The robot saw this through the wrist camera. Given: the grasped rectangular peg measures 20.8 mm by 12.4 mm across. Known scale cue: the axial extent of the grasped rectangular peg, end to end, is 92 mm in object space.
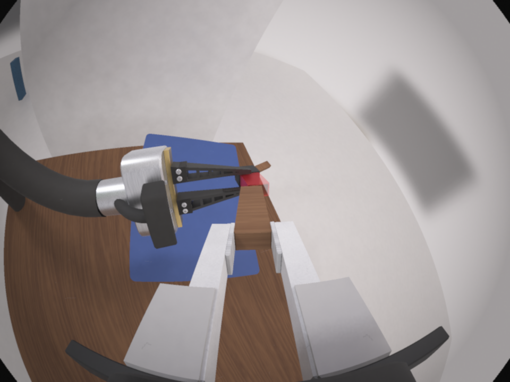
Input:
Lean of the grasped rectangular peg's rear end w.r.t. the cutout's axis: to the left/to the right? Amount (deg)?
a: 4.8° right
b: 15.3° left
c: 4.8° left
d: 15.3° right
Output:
b
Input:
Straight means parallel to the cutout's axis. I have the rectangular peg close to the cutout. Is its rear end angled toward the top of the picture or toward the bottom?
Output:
Top
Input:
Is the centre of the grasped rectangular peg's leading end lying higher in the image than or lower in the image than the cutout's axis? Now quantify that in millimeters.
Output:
higher, 4.3 mm
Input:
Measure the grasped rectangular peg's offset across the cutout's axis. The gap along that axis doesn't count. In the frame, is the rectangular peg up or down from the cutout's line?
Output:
It's up from the line in the frame.
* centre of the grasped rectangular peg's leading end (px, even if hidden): (251, 191)
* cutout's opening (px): (258, 190)
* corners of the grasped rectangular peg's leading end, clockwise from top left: (241, 186), (260, 186), (261, 196), (242, 197)
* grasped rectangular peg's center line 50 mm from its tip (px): (252, 211)
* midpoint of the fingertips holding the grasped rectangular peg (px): (252, 231)
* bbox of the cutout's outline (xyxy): [249, 183, 268, 197]
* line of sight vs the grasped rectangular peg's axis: 17.4°
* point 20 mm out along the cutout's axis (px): (265, 198)
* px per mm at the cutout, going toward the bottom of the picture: 0.8
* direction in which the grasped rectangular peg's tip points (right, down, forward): [-0.03, -0.29, 0.96]
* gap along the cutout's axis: 9.9 mm
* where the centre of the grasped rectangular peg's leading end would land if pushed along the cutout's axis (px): (248, 188)
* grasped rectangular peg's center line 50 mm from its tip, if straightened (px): (269, 216)
